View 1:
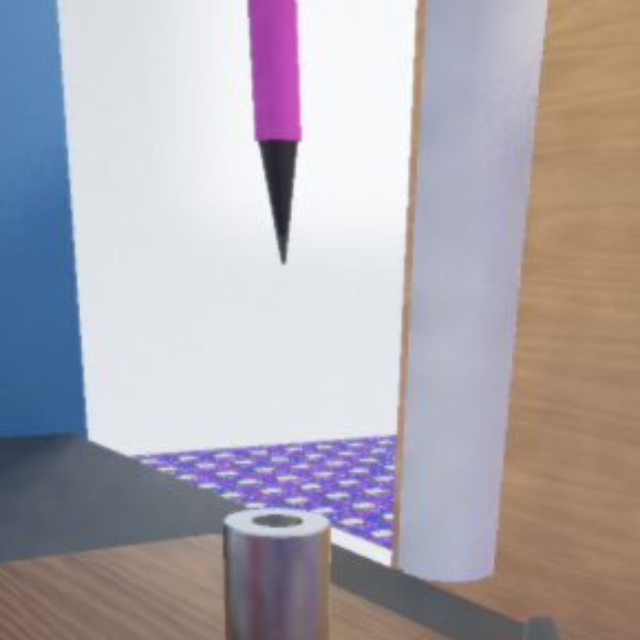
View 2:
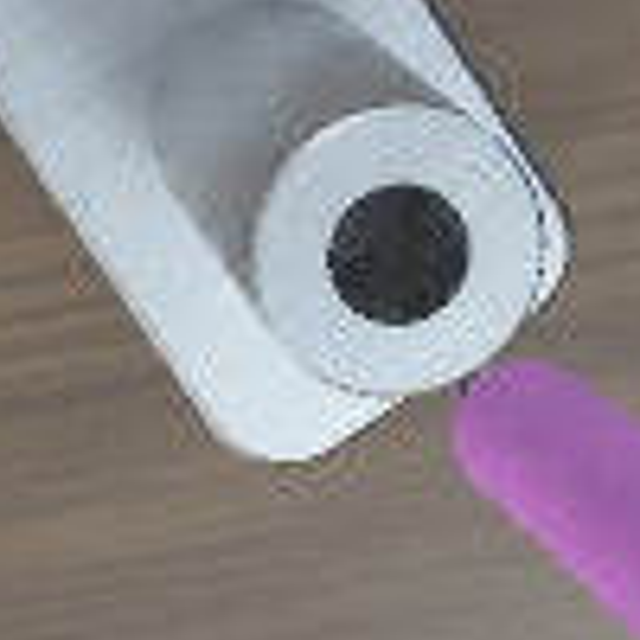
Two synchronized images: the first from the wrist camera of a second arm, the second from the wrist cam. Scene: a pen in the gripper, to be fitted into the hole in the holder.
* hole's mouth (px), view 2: (399, 254)
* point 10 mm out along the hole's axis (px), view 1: (277, 464)
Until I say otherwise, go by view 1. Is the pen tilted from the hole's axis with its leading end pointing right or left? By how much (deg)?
2.8 degrees right
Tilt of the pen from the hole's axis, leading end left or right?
right
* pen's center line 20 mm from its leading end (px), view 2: (532, 437)
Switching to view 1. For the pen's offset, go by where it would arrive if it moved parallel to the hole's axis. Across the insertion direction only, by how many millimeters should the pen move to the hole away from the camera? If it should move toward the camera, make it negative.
+3 mm
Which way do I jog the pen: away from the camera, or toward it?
away
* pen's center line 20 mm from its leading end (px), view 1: (277, 122)
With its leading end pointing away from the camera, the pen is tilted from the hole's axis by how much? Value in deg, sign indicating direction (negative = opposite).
1.2
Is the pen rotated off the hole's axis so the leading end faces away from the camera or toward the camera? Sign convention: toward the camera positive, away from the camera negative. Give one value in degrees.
-1.2
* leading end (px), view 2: (463, 381)
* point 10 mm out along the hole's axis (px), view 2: (424, 281)
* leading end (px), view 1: (283, 264)
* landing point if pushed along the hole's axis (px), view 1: (283, 525)
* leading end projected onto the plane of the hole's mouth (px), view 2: (349, 252)
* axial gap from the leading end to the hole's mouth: 43 mm
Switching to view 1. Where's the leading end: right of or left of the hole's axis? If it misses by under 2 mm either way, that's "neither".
neither
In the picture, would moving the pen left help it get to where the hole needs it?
Yes
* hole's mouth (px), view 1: (277, 520)
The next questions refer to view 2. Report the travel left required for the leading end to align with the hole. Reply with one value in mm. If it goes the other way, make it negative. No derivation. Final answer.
-3
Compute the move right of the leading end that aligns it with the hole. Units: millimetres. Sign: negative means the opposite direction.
3
